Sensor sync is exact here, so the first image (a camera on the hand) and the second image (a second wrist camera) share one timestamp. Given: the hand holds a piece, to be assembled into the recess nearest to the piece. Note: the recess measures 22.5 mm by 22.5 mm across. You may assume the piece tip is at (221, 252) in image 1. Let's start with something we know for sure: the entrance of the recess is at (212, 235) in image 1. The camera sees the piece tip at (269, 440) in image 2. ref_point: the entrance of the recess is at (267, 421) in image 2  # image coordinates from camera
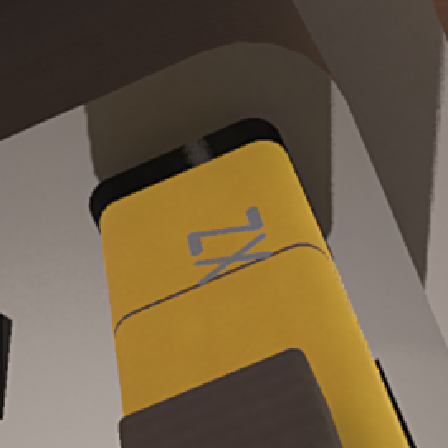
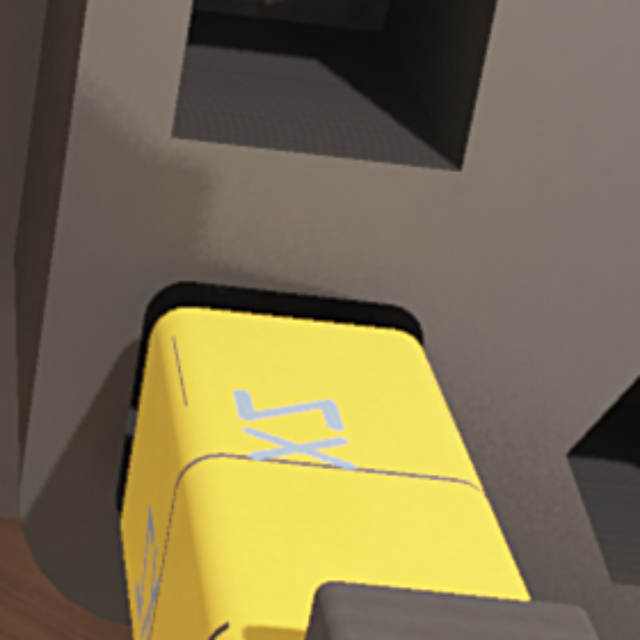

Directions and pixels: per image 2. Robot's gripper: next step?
It's lined up and straight, so push it straight in.
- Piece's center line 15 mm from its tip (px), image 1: (238, 315)
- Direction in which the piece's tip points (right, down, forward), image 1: [-0.02, -0.41, 0.91]
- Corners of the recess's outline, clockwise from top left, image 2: (150, 276), (431, 308), (379, 559), (110, 530)
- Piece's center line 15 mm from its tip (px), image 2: (292, 528)
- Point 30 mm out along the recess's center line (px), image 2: (314, 603)
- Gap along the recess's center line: 4 mm
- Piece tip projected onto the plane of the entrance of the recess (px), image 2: (263, 418)
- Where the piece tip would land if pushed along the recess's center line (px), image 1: (216, 235)

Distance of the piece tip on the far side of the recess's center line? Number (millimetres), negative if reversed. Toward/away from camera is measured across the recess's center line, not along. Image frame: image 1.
0
